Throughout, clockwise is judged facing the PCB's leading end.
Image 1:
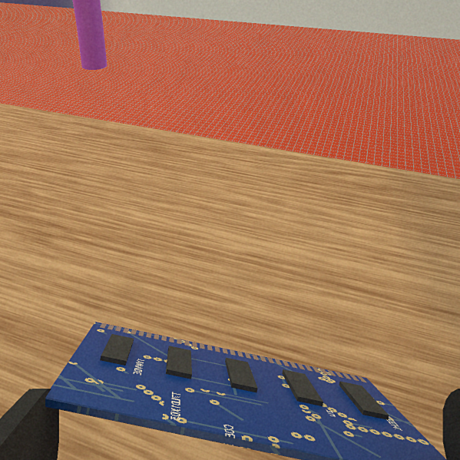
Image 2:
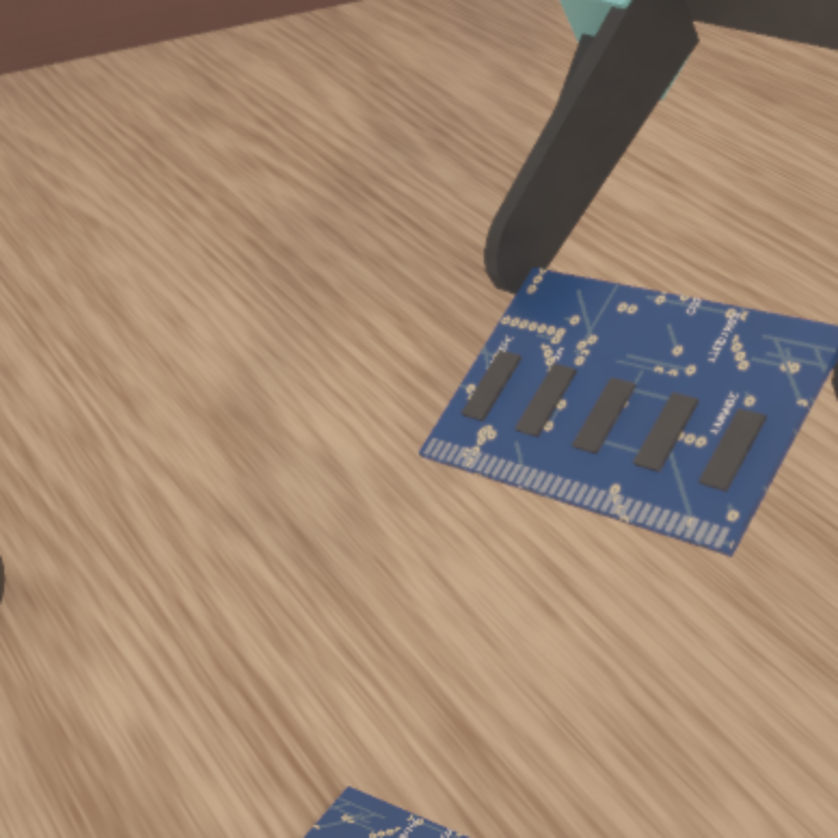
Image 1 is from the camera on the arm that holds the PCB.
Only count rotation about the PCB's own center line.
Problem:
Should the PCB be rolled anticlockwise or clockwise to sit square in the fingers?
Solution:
Clockwise
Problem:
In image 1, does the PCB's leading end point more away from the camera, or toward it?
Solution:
Away
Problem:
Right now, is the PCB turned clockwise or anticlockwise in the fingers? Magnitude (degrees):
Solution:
12 degrees anticlockwise
